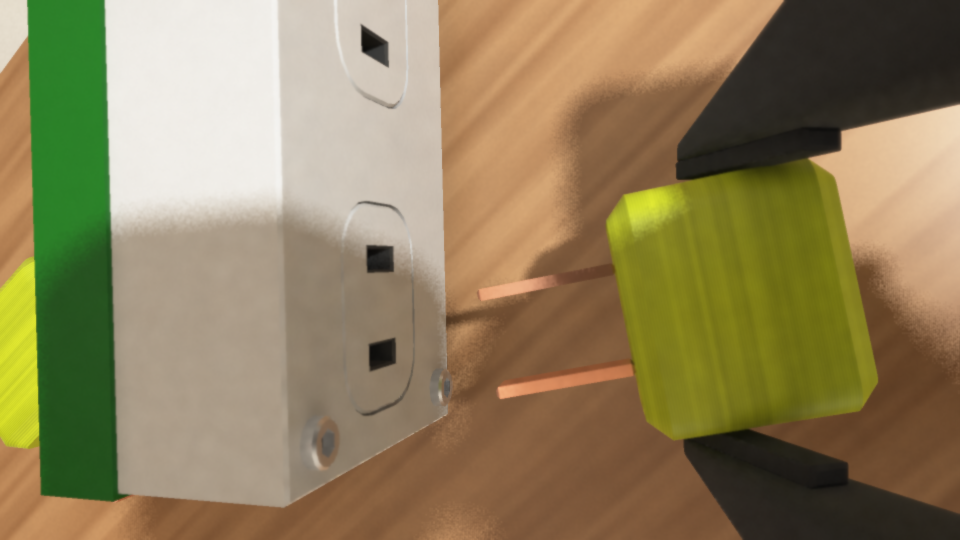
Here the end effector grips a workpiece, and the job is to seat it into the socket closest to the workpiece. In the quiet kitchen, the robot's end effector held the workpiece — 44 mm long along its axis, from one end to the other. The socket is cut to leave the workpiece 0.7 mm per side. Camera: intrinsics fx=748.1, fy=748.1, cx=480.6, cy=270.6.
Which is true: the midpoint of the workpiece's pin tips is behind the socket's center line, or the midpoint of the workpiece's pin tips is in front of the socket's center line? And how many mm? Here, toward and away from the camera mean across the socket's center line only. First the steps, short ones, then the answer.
Tip at [490, 342], socket at [381, 306]
Gap along the axis ≈ 14.1 mm
Pushed straight in, it lands at [392, 341]
Its miss has a component of 10.6 px away from the viewer
Scale that way ≈ 3.11 px/mm
Offset = 10.6 / 3.11 = 3.4 mm
Final answer: 3.4 mm behind

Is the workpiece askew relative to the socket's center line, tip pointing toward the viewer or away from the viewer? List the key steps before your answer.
If it were straight, the workpiece would be seen about 73° from end-on
It's seen about 81° from end-on
Its tail end leans 81 - 73 = 8° away from the viewer, so its tip points toward the viewer
Final answer: toward

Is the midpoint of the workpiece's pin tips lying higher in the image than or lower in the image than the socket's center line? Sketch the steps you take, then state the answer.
Tip at [490, 342], socket at [381, 306]
Gap along the axis ≈ 14.1 mm
Pushed straight in, it lands at [392, 341]
Its miss has a component of 35.1 px toward the bottom of the picture
Scale that way ≈ 7.4 px/mm
Offset = 35.1 / 7.4 = 4.7 mm
Final answer: lower

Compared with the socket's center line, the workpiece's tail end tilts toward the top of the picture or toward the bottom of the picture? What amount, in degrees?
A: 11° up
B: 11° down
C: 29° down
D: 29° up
A
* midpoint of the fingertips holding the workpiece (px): [692, 298]
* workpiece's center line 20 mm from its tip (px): [642, 314]
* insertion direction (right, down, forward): [-0.95, 0.02, 0.30]
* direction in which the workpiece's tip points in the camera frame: [-0.97, 0.19, 0.16]
